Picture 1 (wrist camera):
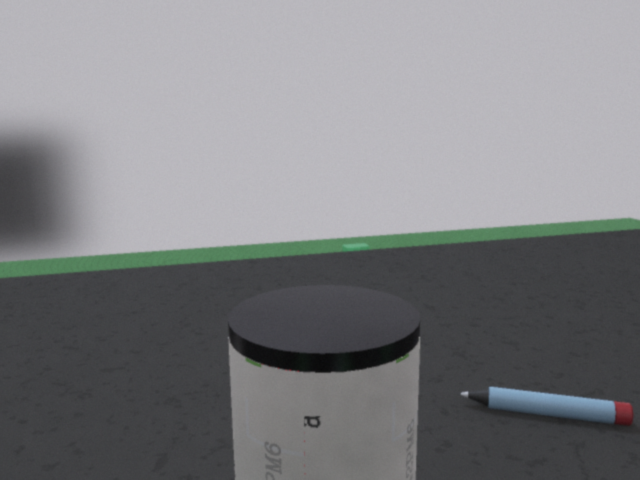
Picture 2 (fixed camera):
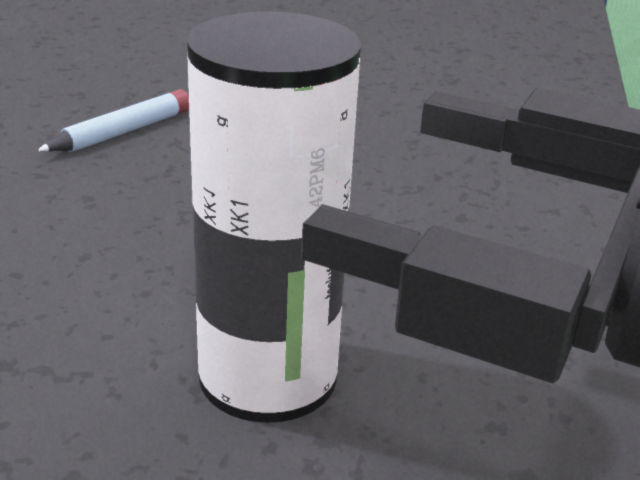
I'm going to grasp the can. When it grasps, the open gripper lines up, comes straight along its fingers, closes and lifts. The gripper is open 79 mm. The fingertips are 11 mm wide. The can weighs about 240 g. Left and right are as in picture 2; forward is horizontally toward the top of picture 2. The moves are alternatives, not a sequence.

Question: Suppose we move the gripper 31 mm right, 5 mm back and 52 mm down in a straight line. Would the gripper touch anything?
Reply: No

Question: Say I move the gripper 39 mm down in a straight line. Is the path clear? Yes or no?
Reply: Yes

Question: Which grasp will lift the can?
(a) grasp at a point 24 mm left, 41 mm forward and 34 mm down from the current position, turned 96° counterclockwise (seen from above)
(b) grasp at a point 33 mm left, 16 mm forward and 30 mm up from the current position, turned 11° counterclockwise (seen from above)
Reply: (b)

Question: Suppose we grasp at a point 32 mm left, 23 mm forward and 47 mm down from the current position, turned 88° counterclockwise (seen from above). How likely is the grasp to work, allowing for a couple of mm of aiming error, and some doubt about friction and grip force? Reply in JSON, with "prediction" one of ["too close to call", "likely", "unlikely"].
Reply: {"prediction": "likely"}

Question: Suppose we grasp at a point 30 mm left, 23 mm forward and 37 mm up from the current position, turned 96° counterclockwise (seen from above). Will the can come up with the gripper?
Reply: No

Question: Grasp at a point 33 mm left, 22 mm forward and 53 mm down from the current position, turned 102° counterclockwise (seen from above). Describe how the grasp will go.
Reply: It's held firmly, and lifts cleanly.

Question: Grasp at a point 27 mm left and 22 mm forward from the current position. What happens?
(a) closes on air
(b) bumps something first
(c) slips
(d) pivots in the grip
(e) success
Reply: e

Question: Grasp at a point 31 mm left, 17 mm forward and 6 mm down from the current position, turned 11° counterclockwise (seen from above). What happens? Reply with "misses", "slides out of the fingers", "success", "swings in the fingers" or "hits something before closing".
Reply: success

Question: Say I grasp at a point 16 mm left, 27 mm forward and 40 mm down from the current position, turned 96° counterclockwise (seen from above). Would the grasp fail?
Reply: Yes.
